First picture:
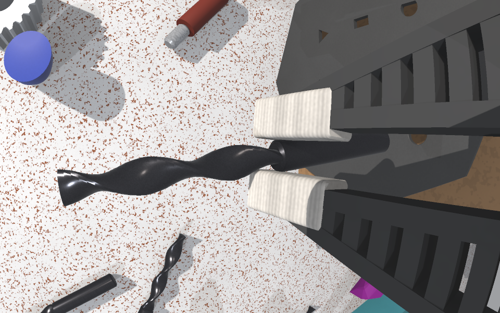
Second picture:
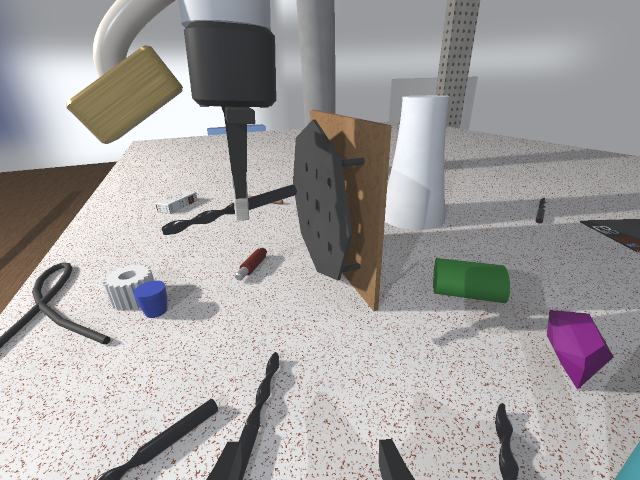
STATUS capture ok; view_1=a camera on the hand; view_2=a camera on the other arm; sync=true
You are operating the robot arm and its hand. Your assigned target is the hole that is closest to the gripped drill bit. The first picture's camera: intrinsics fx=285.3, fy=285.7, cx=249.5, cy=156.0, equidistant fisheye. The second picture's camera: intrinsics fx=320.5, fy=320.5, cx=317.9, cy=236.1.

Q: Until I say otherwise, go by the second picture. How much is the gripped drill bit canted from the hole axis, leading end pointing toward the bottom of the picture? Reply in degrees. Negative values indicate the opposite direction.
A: -9
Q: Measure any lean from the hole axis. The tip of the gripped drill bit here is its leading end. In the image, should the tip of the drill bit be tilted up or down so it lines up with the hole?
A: down
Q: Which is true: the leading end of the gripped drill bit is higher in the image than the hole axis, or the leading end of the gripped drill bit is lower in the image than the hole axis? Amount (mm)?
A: 1.1 mm lower
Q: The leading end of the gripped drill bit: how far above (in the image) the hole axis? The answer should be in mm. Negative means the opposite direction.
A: -1.1
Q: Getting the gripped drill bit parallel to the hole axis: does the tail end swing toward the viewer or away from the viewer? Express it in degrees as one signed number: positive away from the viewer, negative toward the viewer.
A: 5
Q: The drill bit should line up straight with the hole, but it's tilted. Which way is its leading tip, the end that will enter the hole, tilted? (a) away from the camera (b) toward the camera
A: a
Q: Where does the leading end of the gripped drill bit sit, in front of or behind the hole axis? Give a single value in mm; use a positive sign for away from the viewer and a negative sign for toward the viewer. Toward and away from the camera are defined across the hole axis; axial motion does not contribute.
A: -3.5
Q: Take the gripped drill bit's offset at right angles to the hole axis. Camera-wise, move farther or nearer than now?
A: Farther
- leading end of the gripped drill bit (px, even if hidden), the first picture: (381, 140)
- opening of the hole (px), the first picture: (417, 133)
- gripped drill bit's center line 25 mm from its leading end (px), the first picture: (322, 149)
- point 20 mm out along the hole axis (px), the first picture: (393, 130)
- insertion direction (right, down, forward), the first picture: [0.85, 0.00, 0.52]
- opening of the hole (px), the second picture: (329, 183)
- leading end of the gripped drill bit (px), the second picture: (295, 189)
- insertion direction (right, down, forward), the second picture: [0.94, -0.17, 0.30]
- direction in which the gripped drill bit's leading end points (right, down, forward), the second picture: [0.87, -0.34, 0.36]
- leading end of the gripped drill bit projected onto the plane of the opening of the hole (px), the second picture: (331, 184)
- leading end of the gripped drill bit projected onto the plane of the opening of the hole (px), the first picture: (417, 143)
